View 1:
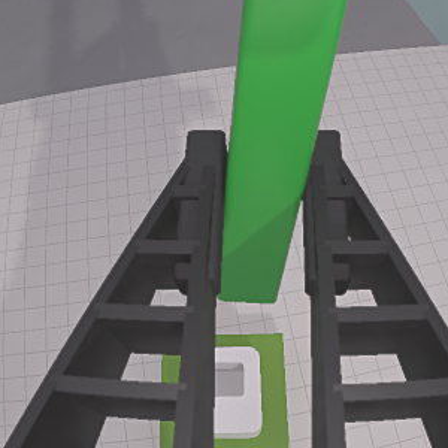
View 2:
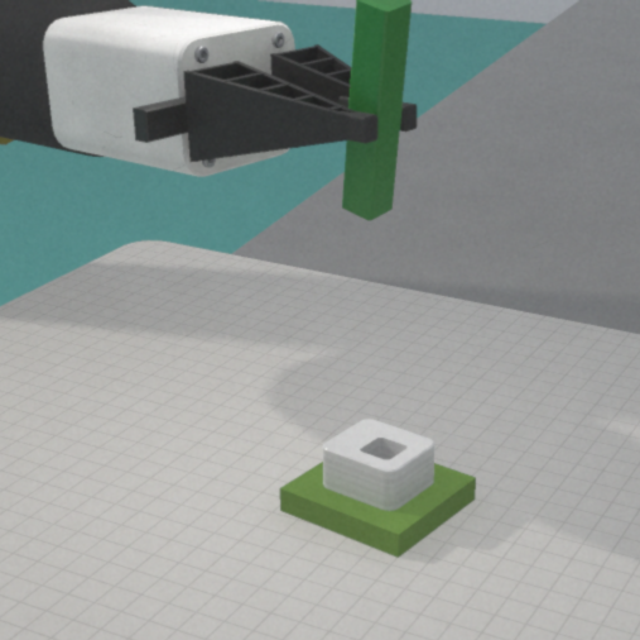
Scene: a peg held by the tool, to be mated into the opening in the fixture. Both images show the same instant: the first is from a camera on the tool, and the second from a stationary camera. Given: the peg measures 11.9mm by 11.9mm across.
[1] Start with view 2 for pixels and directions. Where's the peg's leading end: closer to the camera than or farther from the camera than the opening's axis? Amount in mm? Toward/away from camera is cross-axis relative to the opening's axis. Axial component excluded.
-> 7.0 mm closer
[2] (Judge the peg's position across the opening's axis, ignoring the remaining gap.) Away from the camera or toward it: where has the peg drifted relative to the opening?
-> Toward it
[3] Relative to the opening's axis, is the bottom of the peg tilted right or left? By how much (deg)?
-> 4.2° left
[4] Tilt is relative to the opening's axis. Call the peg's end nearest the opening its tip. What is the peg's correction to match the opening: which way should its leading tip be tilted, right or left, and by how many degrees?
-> Right, 4.2 degrees
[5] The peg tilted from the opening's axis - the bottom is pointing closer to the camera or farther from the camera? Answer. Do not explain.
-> Farther
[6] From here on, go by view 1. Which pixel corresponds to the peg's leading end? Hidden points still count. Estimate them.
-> (247, 277)
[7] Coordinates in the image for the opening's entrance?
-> (225, 379)
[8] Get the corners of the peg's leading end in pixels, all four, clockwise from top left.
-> (219, 252), (276, 256), (277, 304), (216, 300)
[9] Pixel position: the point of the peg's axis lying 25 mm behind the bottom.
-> (260, 192)
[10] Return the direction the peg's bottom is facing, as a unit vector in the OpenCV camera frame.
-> [-0.12, 0.70, 0.71]
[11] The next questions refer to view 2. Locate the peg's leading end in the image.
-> (367, 207)
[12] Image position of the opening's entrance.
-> (383, 448)
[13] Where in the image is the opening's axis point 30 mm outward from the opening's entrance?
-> (384, 369)
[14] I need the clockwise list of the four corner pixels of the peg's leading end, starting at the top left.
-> (339, 207), (364, 194), (394, 208), (369, 221)
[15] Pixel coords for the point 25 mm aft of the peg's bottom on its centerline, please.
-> (373, 132)
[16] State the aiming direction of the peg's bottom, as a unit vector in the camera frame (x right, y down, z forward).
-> [-0.09, 0.77, 0.63]
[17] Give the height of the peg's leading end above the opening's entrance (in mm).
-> 87.7
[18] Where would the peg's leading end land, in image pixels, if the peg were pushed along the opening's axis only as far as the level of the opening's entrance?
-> (366, 458)
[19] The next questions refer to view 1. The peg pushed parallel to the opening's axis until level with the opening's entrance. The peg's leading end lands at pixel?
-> (251, 380)
